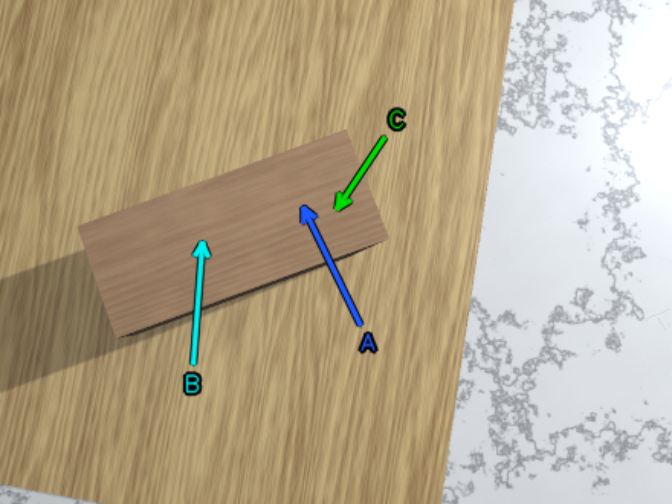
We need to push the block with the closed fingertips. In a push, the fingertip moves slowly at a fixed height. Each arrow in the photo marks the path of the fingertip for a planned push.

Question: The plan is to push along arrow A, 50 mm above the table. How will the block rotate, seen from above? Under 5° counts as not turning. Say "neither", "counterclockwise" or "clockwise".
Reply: counterclockwise

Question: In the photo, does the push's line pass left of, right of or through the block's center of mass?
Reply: Right of it

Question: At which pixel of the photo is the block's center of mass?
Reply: (229, 243)

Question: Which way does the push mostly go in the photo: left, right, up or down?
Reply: up

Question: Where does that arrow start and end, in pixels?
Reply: From (360, 324) to (303, 208)
